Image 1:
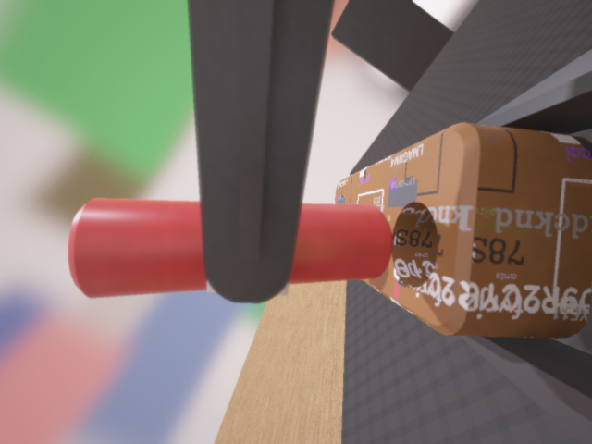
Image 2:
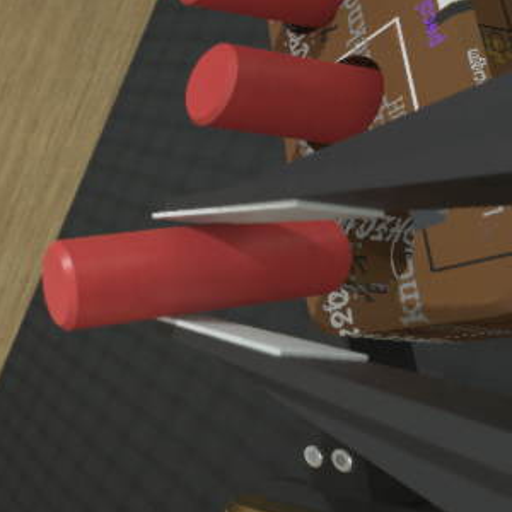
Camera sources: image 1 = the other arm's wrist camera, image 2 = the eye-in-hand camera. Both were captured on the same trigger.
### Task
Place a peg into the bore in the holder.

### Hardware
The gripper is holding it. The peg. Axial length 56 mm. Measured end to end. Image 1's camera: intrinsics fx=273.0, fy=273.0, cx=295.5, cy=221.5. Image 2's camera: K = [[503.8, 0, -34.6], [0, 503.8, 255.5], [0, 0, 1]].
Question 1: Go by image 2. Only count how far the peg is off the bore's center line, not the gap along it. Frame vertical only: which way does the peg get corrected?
Toward the top
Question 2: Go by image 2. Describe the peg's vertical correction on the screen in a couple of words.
Move it up
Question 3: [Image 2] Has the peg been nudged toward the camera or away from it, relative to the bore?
Toward it
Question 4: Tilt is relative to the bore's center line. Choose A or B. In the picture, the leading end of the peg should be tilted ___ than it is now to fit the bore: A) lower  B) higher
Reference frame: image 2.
A
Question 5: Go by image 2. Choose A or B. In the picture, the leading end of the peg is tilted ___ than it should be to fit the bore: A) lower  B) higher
B
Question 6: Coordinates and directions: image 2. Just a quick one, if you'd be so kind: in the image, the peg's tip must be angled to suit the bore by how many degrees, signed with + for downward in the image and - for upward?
+12°
